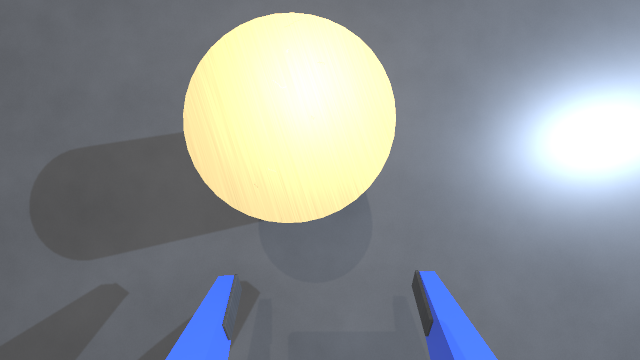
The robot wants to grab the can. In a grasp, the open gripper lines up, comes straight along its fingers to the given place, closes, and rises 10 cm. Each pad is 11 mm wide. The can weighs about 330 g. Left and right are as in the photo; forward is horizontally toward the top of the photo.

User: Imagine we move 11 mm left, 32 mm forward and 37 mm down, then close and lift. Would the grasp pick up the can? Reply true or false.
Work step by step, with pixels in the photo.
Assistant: Open fingertips: (238, 204) and (372, 200)
Their height above the table: 45 mm
Way in: clear.
The fingers overlap it by 14 mm from their tips.
They meet a corner or a slope.
That's too steep for friction to hold.
Answer: false

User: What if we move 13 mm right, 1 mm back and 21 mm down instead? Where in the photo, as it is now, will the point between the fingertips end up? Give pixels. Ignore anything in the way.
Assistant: (352, 270)

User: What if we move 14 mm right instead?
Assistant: (360, 279)
